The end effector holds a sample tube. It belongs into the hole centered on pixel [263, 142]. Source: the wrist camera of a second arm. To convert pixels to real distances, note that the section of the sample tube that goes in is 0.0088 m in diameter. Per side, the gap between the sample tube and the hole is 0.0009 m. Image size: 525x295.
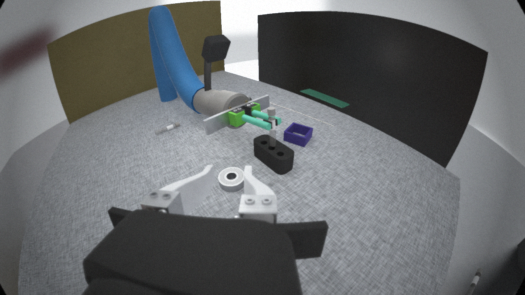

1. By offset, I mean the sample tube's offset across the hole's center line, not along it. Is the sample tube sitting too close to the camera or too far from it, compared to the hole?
Too close
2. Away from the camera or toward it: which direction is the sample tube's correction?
Away from the camera.
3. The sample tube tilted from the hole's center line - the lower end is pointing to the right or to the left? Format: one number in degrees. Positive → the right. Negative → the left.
4
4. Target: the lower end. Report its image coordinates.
(273, 146)
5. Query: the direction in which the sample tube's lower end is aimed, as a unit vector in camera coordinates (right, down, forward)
[0.08, 0.84, 0.54]
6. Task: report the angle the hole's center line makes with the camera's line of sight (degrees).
56
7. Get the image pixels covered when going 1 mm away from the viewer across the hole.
0.4
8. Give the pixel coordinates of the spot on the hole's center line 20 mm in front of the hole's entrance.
(263, 131)
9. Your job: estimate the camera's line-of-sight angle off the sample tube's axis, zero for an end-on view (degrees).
57
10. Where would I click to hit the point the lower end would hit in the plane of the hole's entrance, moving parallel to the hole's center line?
(273, 146)
